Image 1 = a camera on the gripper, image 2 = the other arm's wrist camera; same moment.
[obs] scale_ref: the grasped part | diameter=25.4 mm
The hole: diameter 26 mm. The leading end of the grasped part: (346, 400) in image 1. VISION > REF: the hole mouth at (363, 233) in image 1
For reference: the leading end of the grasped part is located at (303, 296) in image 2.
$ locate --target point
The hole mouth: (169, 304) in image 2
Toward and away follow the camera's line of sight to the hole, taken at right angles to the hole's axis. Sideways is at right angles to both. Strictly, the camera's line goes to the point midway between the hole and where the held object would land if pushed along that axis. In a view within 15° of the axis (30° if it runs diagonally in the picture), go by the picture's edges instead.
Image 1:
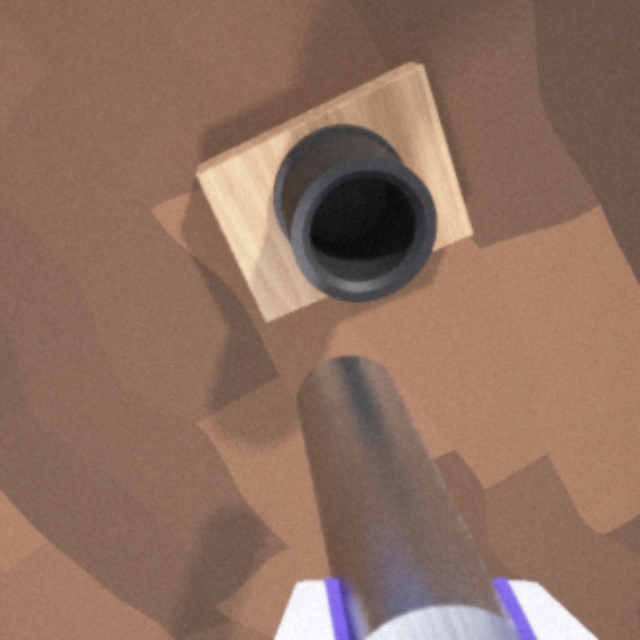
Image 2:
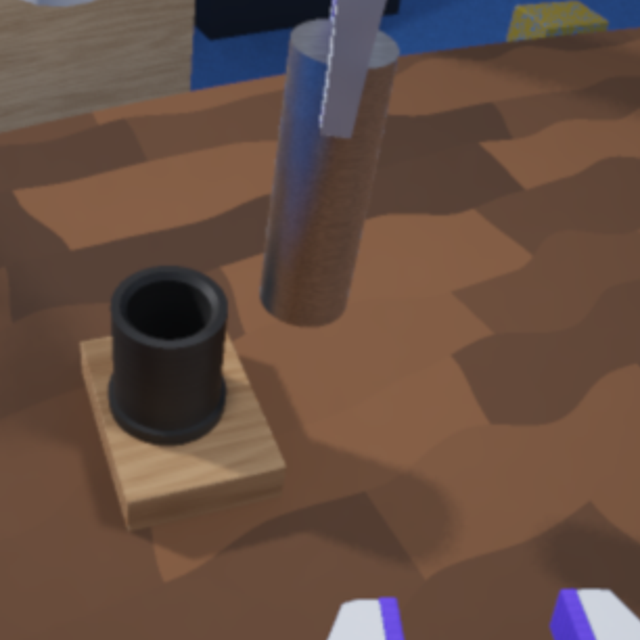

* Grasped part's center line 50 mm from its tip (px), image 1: (391, 531)
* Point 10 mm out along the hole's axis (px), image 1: (371, 245)
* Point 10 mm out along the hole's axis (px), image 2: (169, 280)
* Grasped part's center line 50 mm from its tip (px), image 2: (327, 150)
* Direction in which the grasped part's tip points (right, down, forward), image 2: [-0.08, 0.69, 0.72]
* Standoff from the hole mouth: 13.5 mm
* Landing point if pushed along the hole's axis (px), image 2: (297, 329)
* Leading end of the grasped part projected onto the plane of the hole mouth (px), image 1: (339, 376)
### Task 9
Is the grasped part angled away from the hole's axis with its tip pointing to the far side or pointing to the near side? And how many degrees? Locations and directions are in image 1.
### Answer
0°
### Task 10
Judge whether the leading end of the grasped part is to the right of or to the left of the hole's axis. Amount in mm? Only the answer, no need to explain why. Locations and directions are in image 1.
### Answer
Left, 19.6 mm
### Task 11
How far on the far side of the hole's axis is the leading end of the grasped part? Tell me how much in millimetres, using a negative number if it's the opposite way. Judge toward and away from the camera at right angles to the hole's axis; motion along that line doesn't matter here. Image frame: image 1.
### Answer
+33.8
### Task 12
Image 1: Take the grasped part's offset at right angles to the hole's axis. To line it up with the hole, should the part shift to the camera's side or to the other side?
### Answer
the camera's side
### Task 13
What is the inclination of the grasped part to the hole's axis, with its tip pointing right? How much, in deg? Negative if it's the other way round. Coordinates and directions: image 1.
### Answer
-1
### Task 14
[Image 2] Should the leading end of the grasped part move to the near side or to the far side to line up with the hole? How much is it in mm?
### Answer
Far side, 5.1 mm
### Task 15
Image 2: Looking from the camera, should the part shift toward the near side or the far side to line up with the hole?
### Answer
Far side
